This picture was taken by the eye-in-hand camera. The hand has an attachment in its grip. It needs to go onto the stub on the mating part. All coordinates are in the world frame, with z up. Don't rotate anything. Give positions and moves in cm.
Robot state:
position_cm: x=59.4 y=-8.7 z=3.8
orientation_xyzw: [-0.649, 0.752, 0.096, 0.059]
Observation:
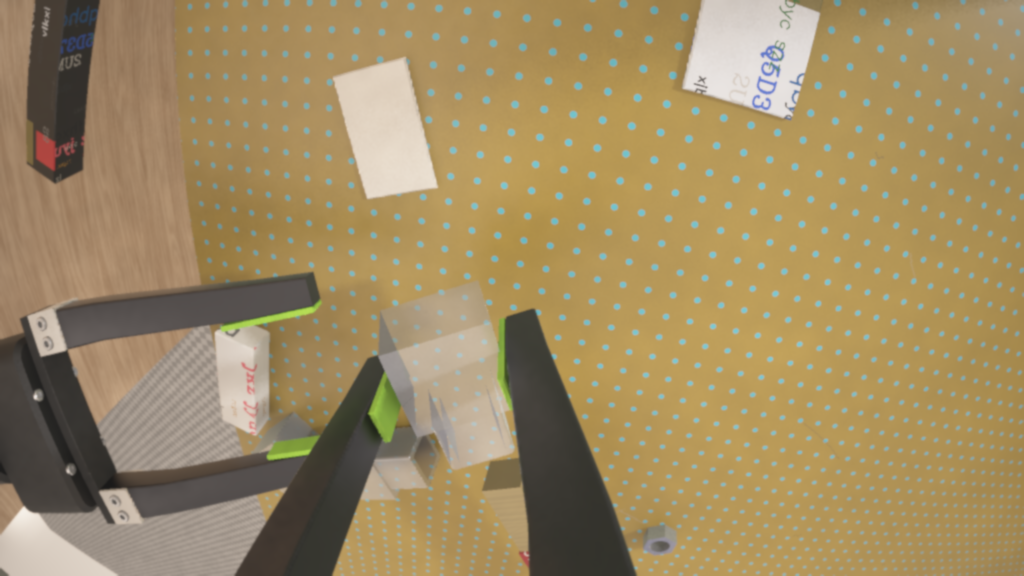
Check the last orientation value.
[-0.649, 0.752, 0.096, 0.059]
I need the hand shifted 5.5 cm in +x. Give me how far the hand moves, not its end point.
x=5.5 y=0.0 z=0.0
